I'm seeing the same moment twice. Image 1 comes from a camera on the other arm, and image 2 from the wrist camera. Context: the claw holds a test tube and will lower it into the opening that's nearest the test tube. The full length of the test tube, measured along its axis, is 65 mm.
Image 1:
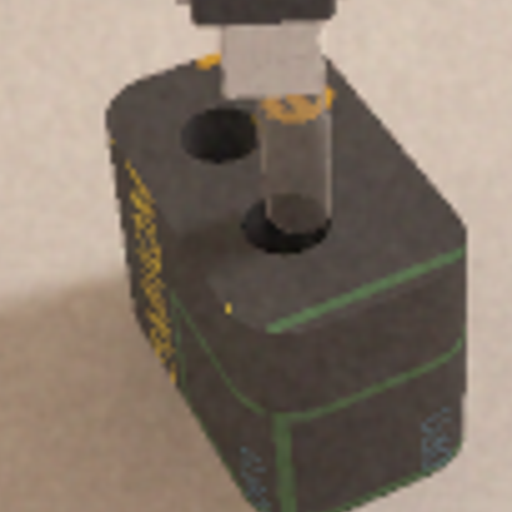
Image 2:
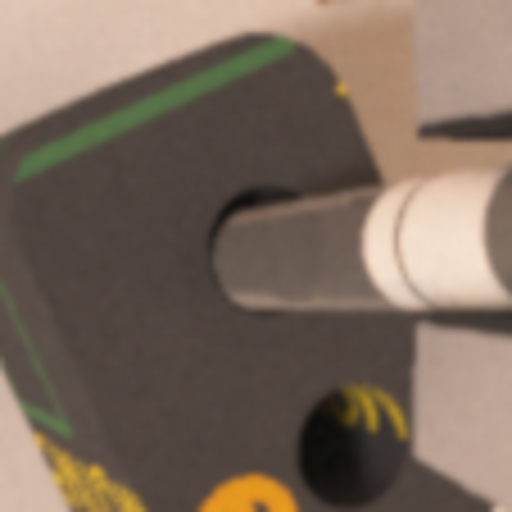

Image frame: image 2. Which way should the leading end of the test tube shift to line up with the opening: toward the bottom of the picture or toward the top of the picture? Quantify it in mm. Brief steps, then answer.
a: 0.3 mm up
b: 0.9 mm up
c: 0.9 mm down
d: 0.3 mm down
Tip at [255, 259], opening at [268, 250]
Gap along the axis ≈ 1.3 mm
Pushed straight in, it lands at [250, 259]
Its miss has a component of 9.2 px toward the bottom of the picture
Scale that way ≈ 10.34 px/mm
Offset = 9.2 / 10.34 = 0.9 mm
Answer: b
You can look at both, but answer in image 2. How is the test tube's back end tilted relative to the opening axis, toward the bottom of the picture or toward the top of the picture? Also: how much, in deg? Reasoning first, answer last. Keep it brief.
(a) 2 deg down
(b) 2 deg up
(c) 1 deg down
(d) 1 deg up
Tip at [255, 259]
30 mm back along its center line: [409, 245]
If it were straight, that would be at [409, 263]
The difference has a component of 17.9 px toward the top of the picture
At about 13.35 px/mm, that's 17.9 / 13.35 = 1.3 mm
Its back end leans asin(1.3 / 30) = 2° that way, so its tip points toward the bottom of the picture
Answer: b
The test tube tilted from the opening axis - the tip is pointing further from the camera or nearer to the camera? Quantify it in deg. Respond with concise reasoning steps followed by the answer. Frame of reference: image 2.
If it were straight, the test tube would be seen about 23° from end-on
It's seen about 23° from end-on
Its back end leans 23 - 23 = 0°
Answer: 0 deg
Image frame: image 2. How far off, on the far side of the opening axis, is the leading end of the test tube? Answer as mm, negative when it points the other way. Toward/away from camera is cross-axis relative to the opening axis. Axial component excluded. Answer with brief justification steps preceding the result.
Image 2: tip at [255, 259], opening at [268, 250]
Image 1: tip at [299, 212], opening at [286, 223]
Let g be the gap along the axis, d the offset away from image 2's camera, and s the offset downward in image 2
s ≈ 0.9 mm
In image 2 it looks -1.2 mm out along the axis: 0.4 g + 0.92 d - 0.01 s = -1.2
In image 1 it looks 1.5 mm out along the axis: 0.71 g + 0.04 d + 0.7 s = 1.5
Solving: g = 1.3 mm, d = -1.9 mm
Answer: -1.9
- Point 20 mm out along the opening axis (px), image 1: [278, 119]
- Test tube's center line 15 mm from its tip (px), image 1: [294, 138]
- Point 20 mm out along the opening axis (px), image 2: [362, 251]
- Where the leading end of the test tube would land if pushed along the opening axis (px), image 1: [299, 218]
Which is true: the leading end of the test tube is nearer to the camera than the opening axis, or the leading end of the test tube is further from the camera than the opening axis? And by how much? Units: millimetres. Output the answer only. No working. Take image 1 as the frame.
Further, 0.8 mm
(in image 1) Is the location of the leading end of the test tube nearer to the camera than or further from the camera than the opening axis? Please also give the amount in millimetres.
Further, 0.8 mm
